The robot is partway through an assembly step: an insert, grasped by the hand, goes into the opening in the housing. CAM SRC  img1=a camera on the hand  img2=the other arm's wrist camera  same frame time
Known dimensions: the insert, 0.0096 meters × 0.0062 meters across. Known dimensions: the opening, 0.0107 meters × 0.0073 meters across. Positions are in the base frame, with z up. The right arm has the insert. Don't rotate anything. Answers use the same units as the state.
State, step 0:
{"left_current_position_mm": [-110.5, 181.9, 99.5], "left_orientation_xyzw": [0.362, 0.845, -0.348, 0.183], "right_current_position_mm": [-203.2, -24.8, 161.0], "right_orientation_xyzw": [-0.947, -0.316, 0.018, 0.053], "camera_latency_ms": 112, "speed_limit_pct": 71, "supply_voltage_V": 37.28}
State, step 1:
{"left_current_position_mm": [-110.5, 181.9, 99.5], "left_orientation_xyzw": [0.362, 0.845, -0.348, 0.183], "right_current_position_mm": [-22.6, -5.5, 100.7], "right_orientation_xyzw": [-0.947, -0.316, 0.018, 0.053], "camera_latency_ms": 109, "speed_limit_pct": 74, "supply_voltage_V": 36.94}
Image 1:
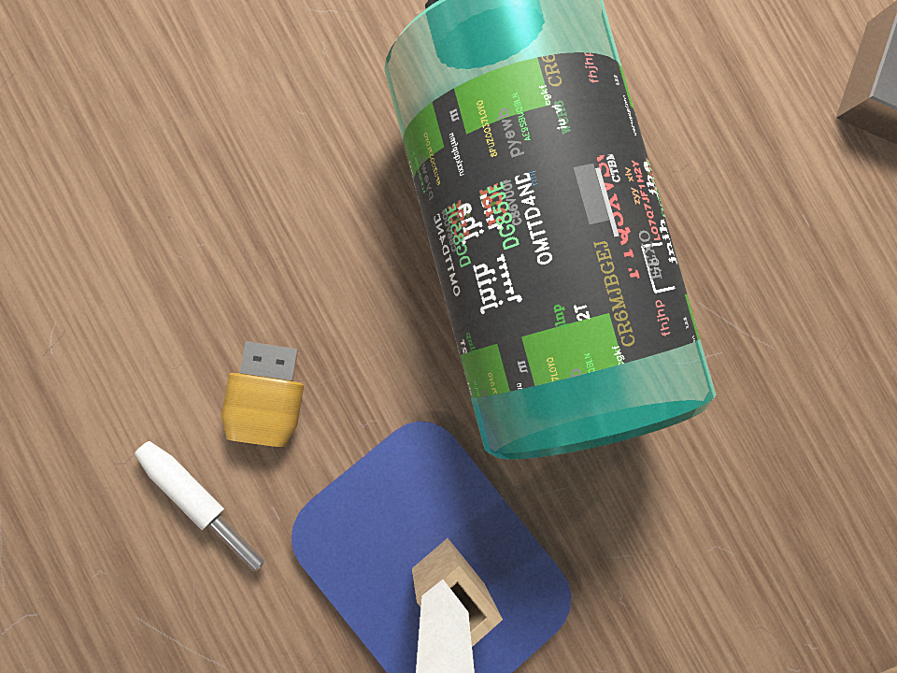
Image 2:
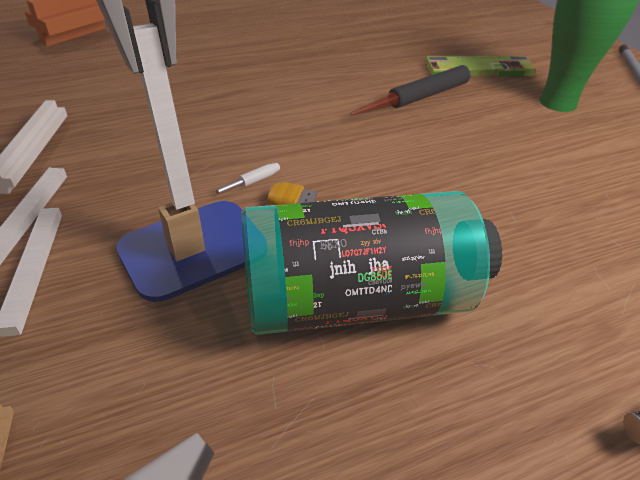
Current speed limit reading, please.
74%

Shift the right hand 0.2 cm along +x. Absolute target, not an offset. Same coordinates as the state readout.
[-20.6, -5.5, 100.7]

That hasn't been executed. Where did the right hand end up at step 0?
[-203.2, -24.8, 161.0]

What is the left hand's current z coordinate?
99.5 mm
